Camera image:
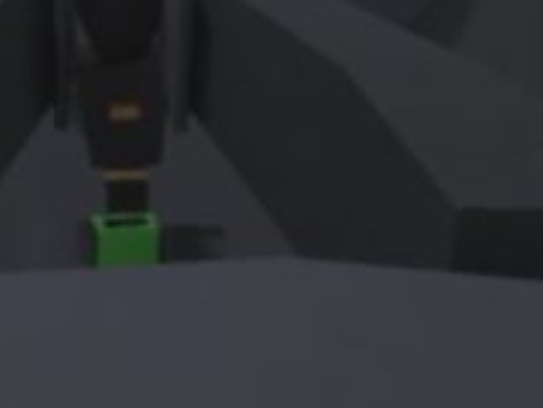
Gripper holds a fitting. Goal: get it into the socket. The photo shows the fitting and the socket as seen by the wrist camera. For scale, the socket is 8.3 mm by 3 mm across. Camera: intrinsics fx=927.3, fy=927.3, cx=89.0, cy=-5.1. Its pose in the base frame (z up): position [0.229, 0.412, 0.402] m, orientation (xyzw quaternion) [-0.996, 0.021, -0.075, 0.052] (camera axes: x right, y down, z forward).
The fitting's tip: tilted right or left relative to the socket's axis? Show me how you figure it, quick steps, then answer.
Tip at [127, 211]
30 mm back along its center line: [121, 58]
If it were straight, that would be at [131, 57]
The difference has a component of 9.3 px left
At about 5.74 px/mm, that's 9.3 / 5.74 = 1.6 mm
Its tail end leans asin(1.6 / 30) = 3° that way, so its tip points right
=> right
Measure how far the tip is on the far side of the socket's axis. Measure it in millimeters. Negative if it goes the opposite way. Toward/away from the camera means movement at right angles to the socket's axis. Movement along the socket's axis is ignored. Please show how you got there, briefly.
Tip at [127, 211], socket at [125, 222]
Gap along the axis ≈ 1.5 mm
Pushed straight in, it lands at [127, 218]
Its miss has a component of 3.8 px away from the camera
Scale that way ≈ 2.8 px/mm
Offset = 3.8 / 2.8 = 1.4 mm
=> 1.4
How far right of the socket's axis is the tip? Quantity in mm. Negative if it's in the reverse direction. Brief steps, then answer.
Tip at [127, 211], socket at [125, 222]
Gap along the axis ≈ 1.5 mm
Pushed straight in, it lands at [127, 218]
Its miss has a component of 1.7 px right
Scale that way ≈ 5.46 px/mm
Offset = 1.7 / 5.46 = 0.3 mm
=> 0.3
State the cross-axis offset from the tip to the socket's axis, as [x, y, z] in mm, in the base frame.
[-0.6, -0.5, 1.2]
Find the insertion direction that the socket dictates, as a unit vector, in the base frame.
[0.00, -0.92, -0.38]
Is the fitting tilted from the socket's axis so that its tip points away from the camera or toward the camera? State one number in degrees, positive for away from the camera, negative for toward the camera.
1
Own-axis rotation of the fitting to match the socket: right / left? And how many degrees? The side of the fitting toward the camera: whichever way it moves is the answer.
Can't tell exactly from this view: somewhere between 16° left and 17° right. A closer look or another angle would help.
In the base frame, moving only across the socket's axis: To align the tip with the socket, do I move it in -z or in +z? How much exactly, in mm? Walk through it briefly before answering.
Move right ≈ -0.3 mm, along [0.98, -0.08, 0.19]
Move away from the camera ≈ -1.4 mm, along [0.21, 0.37, -0.91]
z: -0.3 × 0.19 + -1.4 × -0.91 = 1.2 mm
=> 1.2 mm +z
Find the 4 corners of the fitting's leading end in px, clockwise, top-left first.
[106, 208], [148, 207], [148, 213], [106, 215]
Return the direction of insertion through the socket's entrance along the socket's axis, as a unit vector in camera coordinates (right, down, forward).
[-0.01, 0.96, 0.28]
